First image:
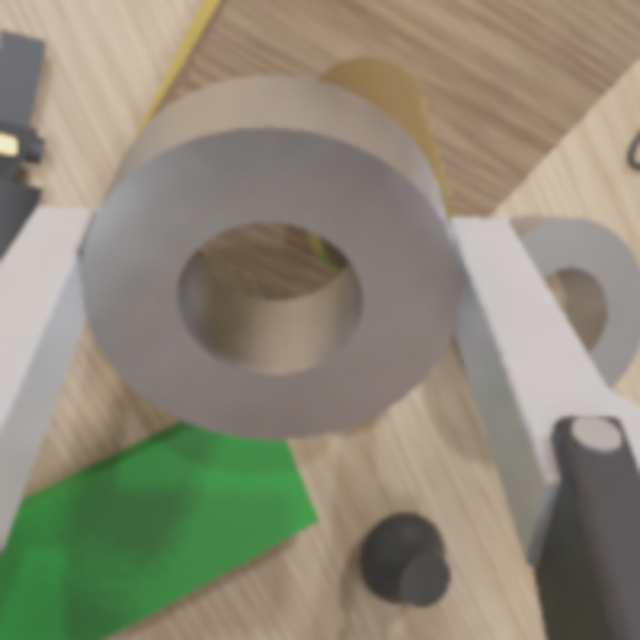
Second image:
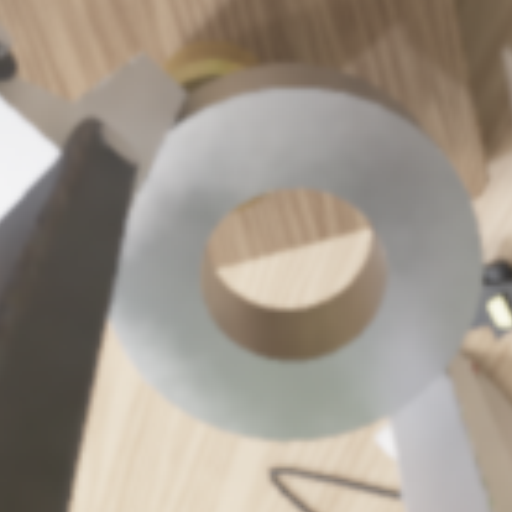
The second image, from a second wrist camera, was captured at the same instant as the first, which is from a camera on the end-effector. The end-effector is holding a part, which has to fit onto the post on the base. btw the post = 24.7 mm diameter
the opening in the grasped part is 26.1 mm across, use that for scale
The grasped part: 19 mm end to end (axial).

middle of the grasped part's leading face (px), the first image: (274, 234)
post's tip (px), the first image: (382, 233)
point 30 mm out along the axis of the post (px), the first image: (402, 361)
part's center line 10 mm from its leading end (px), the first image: (272, 268)
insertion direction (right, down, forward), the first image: [0.00, -0.60, 0.80]
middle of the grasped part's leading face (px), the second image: (288, 232)
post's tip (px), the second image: (214, 141)
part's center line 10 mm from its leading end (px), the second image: (291, 255)
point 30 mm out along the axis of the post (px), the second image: (216, 184)
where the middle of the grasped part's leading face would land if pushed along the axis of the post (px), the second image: (286, 225)
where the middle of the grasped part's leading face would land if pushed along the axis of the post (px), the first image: (275, 220)
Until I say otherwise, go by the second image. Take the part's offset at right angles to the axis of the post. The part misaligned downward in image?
Yes
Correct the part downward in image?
No
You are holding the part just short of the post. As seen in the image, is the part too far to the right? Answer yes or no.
Yes
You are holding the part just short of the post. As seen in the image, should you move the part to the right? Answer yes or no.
No
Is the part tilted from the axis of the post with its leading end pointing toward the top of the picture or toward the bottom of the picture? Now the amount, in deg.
4° up
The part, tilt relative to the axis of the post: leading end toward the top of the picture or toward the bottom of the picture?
up
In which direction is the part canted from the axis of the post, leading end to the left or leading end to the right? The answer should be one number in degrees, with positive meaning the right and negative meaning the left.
2
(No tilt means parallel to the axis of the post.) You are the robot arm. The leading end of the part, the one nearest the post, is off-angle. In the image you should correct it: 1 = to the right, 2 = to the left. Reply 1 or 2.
2
